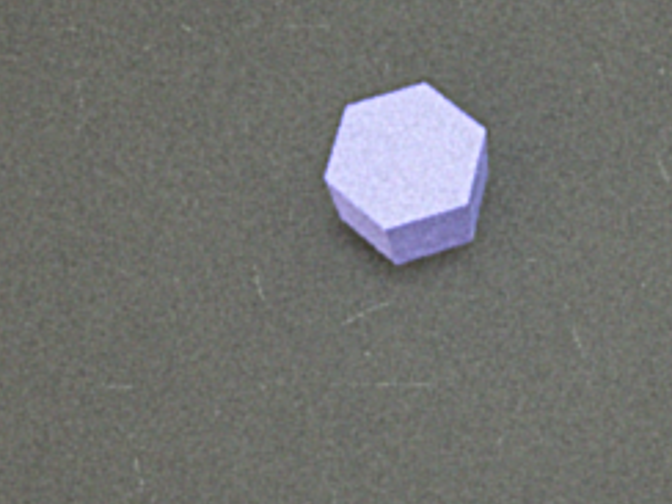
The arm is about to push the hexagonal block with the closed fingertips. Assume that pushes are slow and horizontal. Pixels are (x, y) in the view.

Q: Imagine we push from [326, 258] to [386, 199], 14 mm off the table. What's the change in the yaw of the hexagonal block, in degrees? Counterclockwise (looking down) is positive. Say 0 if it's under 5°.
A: 0
